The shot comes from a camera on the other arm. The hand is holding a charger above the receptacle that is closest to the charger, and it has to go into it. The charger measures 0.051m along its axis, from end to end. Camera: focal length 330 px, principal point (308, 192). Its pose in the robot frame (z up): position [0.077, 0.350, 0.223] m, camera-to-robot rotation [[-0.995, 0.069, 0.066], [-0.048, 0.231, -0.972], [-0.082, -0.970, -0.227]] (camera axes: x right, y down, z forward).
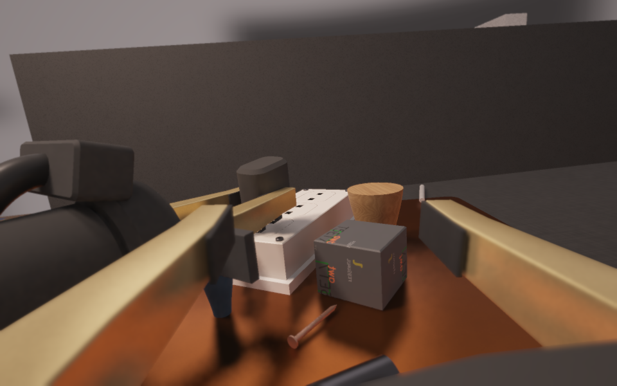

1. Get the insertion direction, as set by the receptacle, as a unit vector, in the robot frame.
[0.00, 0.00, -1.00]
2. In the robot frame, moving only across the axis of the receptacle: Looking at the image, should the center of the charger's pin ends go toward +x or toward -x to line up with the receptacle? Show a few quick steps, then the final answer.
Move to the right ≈ -3.4 mm, along [-0.98, -0.20, 0.00]
Move away from the viewer ≈ 7.3 mm, along [0.20, -0.98, 0.00]
x: -3.4 × -0.98 + 7.3 × 0.2 = 4.8 mm
Final answer: +x
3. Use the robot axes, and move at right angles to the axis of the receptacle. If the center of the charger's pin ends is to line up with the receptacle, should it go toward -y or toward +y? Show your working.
Move to the right ≈ -3.4 mm, along [-0.98, -0.20, 0.00]
Move away from the viewer ≈ 7.3 mm, along [0.20, -0.98, 0.00]
y: -3.4 × -0.2 + 7.3 × -0.98 = -6.5 mm
Final answer: -y
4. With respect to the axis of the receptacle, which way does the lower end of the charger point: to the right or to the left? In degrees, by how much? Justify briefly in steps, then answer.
Lower end at (270, 225)
50 mm back along its center line: (262, 164)
If it were straight, that would be at (263, 162)
The difference has a component of 1.1 px to the left
At about 1.35 px/mm, that's 1.1 / 1.35 = 0.8 mm
Its upper end leans asin(0.8 / 50) = 1° that way, so its lower end points to the right
Final answer: right, 1°
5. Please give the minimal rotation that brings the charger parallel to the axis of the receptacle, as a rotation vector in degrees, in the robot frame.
[7, 1, 0]
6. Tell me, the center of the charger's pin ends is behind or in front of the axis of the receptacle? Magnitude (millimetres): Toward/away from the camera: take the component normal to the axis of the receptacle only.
Unclear from this view: probably between 13.0 mm in front and 2.0 mm in front. A closer look or another angle would help.
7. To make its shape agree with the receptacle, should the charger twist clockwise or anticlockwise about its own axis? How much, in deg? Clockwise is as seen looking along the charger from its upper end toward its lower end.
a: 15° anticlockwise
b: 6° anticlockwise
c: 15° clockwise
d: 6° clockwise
b
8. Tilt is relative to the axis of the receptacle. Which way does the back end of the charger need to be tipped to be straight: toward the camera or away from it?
The back end needs to be tipped away from the camera.
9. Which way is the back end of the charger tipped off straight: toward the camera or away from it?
The back end is tipped toward the camera.
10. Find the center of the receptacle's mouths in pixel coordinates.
(266, 226)
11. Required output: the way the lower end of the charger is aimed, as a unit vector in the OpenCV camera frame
[0.08, 0.93, 0.35]
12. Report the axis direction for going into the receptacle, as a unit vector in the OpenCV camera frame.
[0.08, 0.97, 0.23]
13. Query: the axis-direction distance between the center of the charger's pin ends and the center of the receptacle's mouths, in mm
2.8 mm
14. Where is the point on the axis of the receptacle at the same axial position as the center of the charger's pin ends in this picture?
(265, 222)
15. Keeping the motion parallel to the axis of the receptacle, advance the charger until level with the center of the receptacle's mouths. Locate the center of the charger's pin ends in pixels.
(270, 228)
